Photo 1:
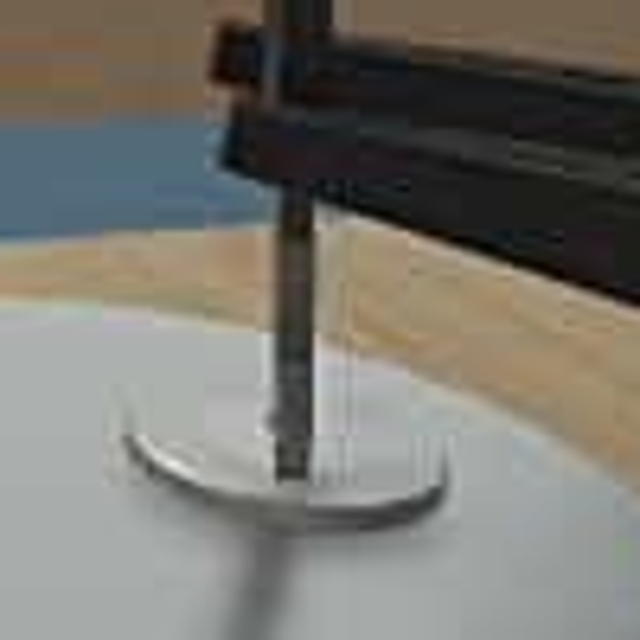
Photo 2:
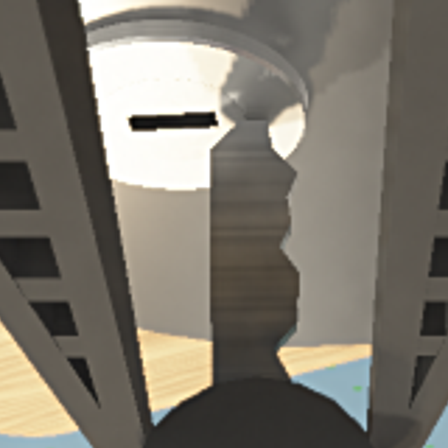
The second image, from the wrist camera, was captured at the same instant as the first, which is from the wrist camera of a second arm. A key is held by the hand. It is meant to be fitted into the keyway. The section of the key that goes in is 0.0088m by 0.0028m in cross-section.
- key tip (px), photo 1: [292, 471]
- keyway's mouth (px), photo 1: [288, 436]
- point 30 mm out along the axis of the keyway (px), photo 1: [342, 94]
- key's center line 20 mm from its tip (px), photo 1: [293, 237]
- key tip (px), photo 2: [253, 125]
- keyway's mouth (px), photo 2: [172, 121]
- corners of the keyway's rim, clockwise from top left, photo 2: [125, 115], [215, 110], [219, 127], [131, 131]
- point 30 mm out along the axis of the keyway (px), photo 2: [167, 398]
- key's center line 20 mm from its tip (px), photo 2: [256, 317]
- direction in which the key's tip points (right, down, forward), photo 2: [-0.02, -0.99, 0.16]
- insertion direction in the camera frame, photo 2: [-0.01, -0.96, 0.29]
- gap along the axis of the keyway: 0.4 mm
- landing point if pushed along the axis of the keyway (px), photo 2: [253, 122]
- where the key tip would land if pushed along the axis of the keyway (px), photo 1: [291, 475]
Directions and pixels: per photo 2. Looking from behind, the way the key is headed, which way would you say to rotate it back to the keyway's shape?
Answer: Counterclockwise.
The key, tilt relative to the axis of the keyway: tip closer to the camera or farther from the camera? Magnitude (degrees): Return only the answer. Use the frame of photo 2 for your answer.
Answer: 8 degrees closer
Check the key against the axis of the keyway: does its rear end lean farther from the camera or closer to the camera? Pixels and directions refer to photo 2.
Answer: farther
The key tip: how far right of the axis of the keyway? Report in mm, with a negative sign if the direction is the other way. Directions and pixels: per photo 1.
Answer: 0.7
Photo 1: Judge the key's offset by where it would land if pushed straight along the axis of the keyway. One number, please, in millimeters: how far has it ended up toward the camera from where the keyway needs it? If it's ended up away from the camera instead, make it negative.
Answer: +8.1 mm
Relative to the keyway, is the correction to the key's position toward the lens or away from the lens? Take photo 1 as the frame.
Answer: Away from the lens
